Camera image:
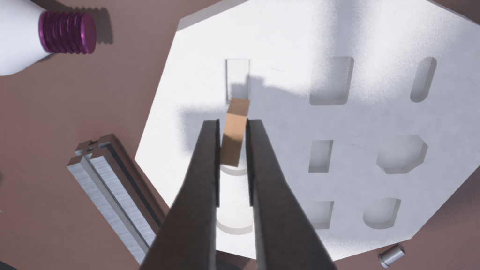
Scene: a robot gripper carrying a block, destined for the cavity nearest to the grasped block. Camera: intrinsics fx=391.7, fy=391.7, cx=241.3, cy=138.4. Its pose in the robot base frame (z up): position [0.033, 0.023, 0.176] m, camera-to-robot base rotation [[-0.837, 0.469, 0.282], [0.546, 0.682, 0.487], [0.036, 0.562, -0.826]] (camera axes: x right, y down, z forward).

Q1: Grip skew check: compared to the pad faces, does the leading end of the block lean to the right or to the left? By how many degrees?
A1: 6° right
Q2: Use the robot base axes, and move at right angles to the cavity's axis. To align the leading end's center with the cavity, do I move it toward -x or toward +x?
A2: -x
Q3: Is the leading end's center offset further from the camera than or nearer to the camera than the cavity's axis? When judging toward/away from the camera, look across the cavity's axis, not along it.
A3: further
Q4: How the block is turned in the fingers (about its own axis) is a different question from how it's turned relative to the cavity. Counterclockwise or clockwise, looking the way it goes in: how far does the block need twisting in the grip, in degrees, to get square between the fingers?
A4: counterclockwise, 10 degrees
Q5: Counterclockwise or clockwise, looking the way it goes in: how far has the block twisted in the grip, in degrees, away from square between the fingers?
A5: clockwise, 10 degrees
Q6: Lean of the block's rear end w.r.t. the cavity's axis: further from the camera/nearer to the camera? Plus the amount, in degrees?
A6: 15° nearer
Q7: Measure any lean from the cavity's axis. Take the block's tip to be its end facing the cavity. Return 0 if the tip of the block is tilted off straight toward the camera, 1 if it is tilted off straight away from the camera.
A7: 1
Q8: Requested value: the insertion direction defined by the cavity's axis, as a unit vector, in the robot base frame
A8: [0.00, 0.00, -1.00]
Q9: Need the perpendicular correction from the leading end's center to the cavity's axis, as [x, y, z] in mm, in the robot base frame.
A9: [-1.8, -0.9, 0.0]
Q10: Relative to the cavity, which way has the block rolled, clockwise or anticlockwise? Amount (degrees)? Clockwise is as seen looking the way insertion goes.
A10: 9° clockwise
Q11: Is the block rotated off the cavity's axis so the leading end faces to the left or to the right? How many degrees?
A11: 5° right
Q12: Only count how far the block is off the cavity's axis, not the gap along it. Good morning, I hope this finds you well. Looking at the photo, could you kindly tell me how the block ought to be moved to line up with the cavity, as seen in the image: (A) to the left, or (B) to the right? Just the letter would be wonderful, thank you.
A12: B
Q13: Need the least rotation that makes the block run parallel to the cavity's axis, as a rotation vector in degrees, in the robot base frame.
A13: [-15, 3, 0]
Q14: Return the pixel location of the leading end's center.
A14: (237, 121)
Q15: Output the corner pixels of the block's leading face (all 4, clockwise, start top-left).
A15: (232, 97), (250, 100), (241, 145), (224, 142)
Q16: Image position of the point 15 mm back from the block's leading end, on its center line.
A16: (233, 134)
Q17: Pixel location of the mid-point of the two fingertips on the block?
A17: (232, 132)
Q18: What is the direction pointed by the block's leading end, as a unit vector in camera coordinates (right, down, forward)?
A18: [0.07, -0.34, 0.94]
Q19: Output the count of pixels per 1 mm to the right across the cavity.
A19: 2.2
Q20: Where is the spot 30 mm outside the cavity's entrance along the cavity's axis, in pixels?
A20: (239, 118)
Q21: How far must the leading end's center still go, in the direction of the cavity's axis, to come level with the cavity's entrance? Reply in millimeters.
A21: 29.6 mm
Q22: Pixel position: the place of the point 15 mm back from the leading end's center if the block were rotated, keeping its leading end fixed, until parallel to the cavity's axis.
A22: (238, 144)
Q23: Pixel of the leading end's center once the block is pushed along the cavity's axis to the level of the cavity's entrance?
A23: (235, 86)
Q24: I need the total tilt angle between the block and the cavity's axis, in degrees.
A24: 15
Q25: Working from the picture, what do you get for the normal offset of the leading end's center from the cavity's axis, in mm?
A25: 2.0
